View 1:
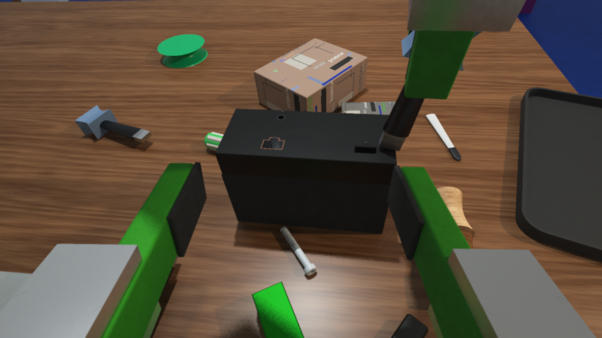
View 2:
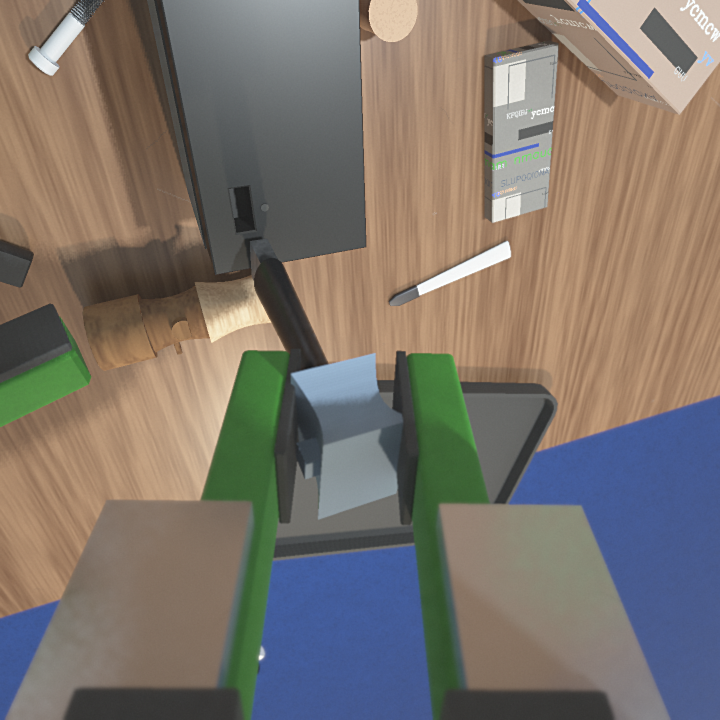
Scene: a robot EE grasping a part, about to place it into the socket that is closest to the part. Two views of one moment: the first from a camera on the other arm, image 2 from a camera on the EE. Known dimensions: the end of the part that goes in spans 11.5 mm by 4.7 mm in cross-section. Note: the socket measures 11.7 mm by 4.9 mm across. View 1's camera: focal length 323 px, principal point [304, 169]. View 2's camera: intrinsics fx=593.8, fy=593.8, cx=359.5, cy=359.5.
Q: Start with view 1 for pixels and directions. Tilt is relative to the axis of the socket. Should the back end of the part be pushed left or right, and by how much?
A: Left, 11°
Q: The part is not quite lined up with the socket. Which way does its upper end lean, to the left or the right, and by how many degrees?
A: To the right, 11°
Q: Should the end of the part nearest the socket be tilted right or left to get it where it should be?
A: right
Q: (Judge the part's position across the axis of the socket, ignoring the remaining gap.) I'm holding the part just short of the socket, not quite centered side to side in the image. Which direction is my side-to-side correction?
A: Leftward.
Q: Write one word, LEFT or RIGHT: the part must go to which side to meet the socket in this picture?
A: LEFT
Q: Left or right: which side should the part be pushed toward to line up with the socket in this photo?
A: left
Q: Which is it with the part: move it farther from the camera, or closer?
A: Move it closer to the camera, 3.6 mm.
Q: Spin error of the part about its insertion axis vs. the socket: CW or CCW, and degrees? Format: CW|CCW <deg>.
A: CW 3
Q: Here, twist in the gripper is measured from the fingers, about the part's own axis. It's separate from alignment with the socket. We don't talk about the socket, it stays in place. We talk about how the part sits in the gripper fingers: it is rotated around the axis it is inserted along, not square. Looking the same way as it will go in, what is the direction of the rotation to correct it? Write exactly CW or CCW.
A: CCW
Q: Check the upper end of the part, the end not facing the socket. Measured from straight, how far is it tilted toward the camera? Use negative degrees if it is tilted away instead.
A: -5°
